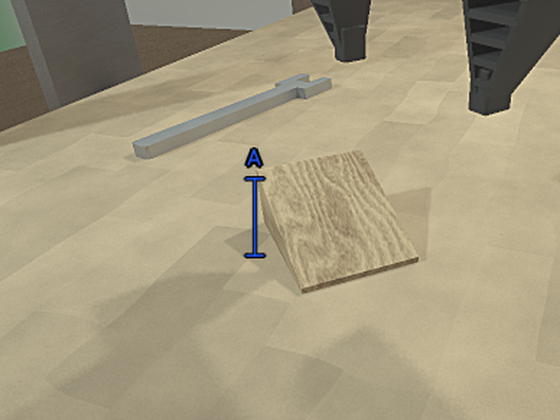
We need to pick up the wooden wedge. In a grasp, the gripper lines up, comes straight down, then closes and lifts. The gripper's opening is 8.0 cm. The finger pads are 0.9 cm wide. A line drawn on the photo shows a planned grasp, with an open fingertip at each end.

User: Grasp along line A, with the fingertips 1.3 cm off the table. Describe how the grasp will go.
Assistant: A finger catches its edge, and pushes it aside.
